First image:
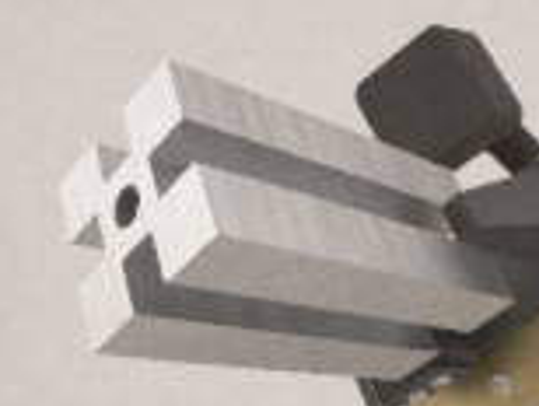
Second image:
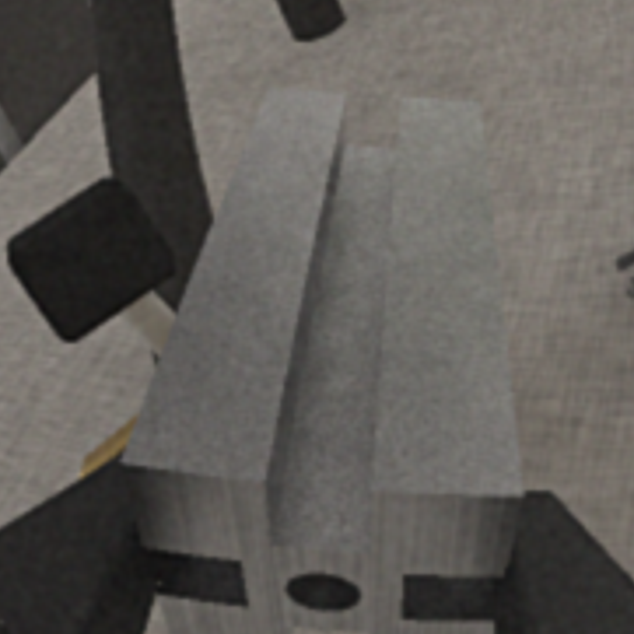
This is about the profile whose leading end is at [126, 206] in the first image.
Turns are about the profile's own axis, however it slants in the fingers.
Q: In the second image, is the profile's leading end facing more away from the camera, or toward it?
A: away
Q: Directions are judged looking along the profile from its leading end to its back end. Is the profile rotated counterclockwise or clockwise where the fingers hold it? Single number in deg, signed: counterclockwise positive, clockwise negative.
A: 0
